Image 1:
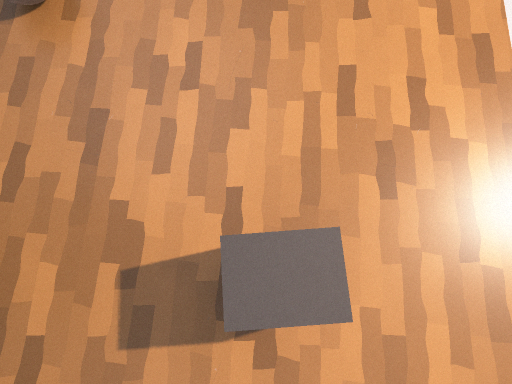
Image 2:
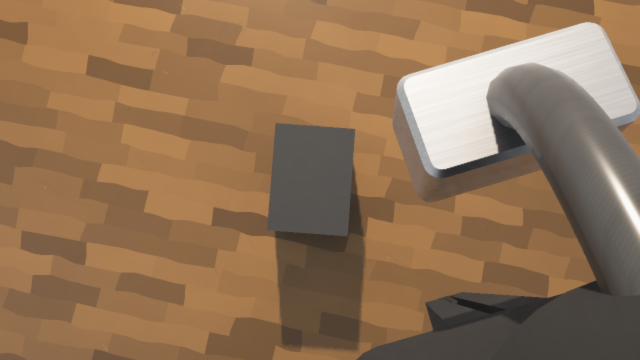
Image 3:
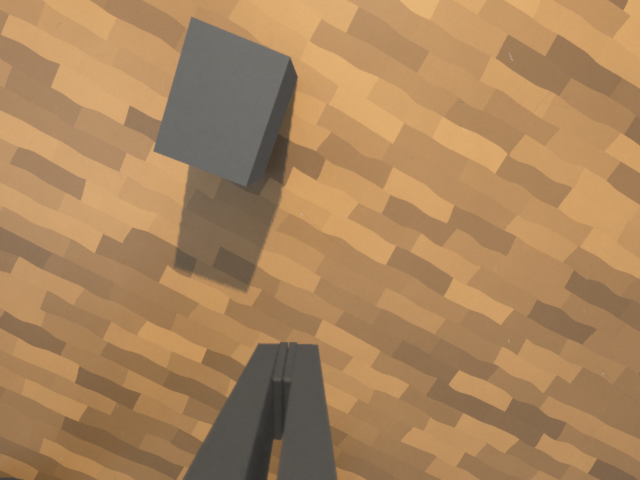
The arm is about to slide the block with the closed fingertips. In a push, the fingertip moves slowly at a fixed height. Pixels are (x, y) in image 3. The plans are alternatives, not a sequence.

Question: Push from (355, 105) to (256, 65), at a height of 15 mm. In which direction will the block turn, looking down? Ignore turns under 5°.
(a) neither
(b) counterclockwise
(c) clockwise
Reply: b

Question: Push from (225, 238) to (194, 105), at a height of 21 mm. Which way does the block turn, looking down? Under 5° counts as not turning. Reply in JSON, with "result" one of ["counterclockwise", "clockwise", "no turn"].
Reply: {"result": "clockwise"}

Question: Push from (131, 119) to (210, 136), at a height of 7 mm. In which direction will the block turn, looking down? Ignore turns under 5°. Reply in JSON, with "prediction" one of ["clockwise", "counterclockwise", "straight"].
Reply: {"prediction": "counterclockwise"}

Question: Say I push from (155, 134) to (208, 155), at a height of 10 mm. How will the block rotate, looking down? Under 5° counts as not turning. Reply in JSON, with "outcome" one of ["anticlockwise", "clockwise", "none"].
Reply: {"outcome": "anticlockwise"}

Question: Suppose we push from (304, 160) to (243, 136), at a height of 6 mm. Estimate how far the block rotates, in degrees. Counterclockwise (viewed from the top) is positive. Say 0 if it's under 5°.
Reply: -20

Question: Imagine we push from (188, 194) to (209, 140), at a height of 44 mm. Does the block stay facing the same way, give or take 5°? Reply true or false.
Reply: true
